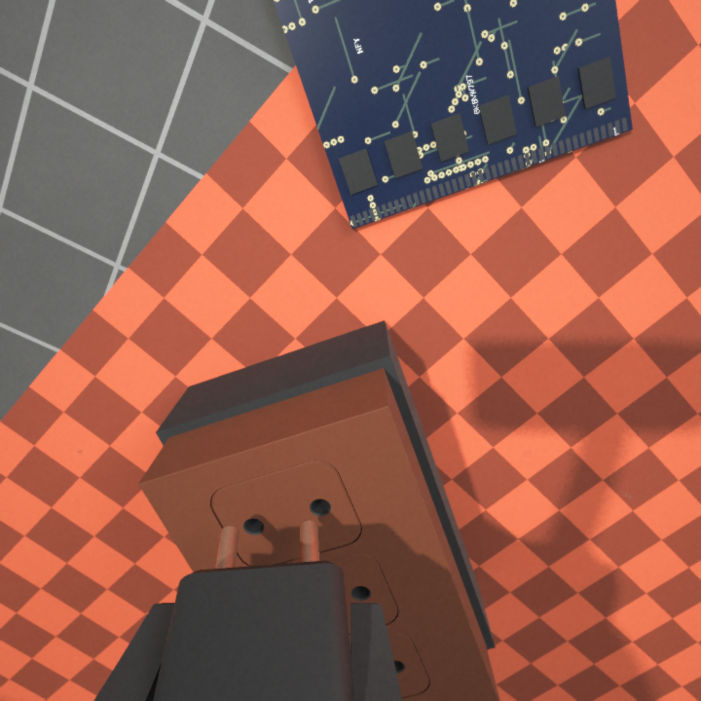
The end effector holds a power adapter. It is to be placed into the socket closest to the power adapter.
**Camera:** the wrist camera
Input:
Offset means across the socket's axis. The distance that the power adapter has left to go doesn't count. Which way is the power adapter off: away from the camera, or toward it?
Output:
toward

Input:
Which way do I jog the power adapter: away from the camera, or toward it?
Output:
away

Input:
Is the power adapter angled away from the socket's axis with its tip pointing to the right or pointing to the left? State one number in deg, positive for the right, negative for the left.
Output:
-8.0

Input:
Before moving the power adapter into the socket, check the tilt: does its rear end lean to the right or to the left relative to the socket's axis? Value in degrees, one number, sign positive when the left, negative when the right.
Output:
-8.0

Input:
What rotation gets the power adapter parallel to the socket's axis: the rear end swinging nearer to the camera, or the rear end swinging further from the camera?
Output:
Nearer

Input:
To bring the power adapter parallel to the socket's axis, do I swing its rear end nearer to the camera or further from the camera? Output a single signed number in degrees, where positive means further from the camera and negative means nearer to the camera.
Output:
-8.2

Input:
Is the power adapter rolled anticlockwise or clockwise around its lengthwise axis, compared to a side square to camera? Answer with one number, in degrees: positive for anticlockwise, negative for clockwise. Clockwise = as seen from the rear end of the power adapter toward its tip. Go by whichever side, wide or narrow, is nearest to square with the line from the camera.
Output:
+6.6

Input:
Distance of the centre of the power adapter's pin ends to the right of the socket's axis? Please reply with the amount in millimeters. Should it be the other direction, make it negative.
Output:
-3.6

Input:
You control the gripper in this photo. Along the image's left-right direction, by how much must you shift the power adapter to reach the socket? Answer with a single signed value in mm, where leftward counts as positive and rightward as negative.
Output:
-3.6 mm

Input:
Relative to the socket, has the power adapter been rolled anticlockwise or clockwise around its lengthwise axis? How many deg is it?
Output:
20.0 degrees clockwise
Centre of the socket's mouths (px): [286, 517]
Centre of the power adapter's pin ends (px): [270, 527]
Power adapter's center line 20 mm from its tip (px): [265, 605]
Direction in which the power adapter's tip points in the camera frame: [-0.09, -0.52, 0.85]
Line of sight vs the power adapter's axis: 50.7 degrees
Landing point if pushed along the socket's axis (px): [275, 504]
